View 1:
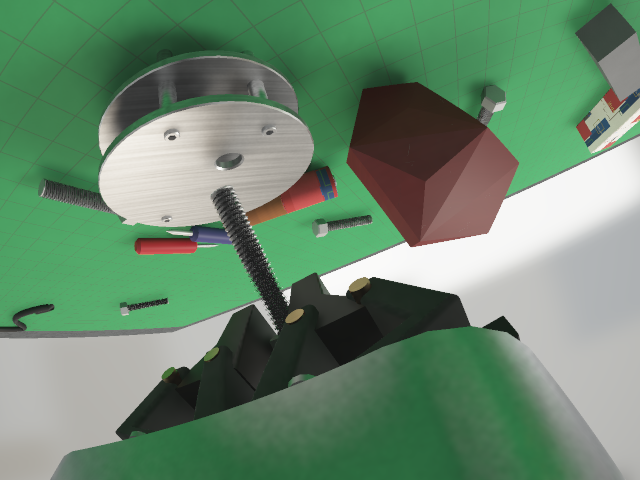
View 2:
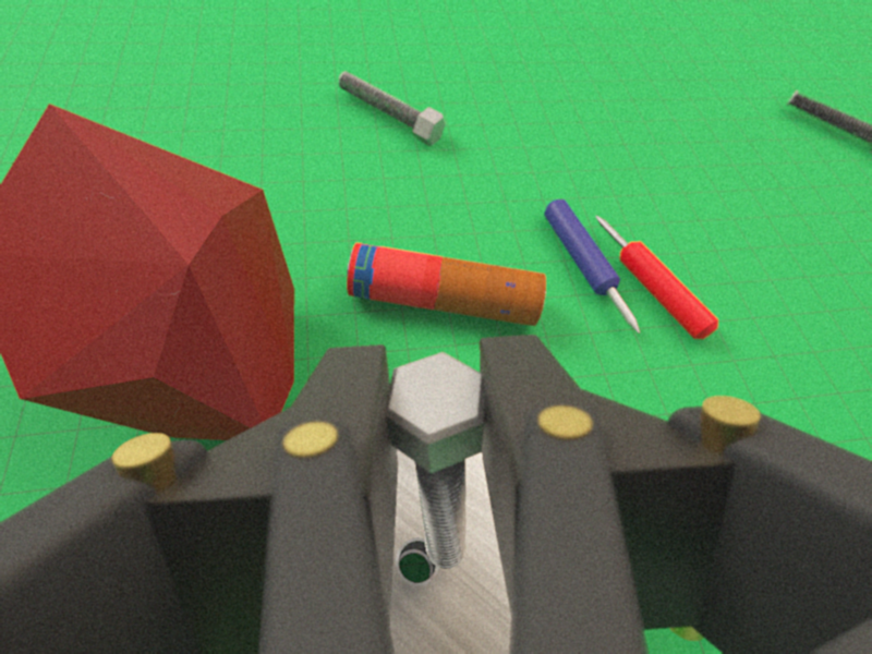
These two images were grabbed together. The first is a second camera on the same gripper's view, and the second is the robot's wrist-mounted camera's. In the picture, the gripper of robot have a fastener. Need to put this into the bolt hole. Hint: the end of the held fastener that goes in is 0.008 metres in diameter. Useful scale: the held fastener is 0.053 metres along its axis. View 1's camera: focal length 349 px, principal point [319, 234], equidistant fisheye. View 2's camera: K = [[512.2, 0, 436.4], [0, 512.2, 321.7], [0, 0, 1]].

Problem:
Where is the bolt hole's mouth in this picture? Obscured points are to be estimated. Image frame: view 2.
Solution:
[417, 561]
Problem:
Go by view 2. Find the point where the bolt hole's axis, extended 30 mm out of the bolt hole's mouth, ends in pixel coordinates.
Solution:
[428, 536]
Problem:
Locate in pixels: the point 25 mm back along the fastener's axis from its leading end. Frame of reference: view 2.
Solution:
[442, 492]
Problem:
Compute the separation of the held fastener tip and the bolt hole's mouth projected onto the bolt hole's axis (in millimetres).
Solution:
7.5
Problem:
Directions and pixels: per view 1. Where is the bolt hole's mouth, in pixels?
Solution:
[229, 161]
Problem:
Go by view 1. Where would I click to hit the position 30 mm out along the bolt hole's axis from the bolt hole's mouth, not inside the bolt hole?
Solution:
[253, 254]
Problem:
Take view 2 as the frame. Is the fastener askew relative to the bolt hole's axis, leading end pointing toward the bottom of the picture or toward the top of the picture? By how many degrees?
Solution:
12 deg down
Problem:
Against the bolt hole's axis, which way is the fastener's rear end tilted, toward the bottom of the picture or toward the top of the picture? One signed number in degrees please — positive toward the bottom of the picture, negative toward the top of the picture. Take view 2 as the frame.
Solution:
-12
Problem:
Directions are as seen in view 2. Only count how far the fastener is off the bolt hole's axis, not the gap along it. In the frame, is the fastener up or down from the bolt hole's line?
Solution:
It's up from the line in the frame.
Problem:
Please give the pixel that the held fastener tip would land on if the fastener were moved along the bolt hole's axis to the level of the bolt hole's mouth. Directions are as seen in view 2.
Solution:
[442, 554]
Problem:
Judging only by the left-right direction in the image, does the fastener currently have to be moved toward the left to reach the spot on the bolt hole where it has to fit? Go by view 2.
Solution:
Yes
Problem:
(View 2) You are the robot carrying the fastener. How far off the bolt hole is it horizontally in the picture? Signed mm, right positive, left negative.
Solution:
+5.2 mm
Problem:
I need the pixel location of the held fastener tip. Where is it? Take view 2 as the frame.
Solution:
[446, 549]
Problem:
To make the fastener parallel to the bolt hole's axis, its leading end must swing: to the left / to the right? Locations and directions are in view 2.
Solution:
left
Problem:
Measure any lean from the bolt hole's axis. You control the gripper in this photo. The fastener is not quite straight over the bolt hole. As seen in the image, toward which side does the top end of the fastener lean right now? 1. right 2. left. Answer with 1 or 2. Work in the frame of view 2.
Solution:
2
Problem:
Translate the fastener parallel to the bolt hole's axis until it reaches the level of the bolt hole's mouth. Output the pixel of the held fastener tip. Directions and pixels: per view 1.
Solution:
[216, 170]
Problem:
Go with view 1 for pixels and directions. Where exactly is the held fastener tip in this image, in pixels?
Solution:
[221, 191]
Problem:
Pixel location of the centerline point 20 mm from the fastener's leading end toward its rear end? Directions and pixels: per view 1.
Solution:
[249, 251]
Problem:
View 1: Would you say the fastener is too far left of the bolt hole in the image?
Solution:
Yes
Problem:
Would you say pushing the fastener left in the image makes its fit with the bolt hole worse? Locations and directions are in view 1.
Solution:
Yes
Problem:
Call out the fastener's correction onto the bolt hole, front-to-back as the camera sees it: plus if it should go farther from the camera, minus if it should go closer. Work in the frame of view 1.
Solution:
-3.2 mm
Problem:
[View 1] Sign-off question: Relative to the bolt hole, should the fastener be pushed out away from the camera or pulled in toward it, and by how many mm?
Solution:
In toward the camera, 3.2 mm
